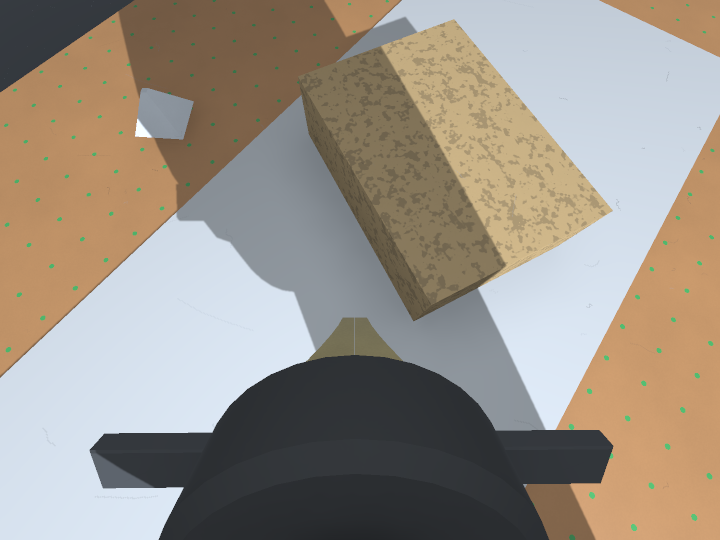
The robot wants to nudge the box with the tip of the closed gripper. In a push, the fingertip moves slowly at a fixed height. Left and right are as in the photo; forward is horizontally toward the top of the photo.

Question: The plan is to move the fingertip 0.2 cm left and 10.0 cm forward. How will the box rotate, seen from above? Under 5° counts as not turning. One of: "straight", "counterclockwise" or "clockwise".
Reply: clockwise

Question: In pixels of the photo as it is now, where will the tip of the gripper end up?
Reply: (352, 144)

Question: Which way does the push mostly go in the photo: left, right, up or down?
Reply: up

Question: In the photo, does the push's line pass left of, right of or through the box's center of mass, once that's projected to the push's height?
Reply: Left of it
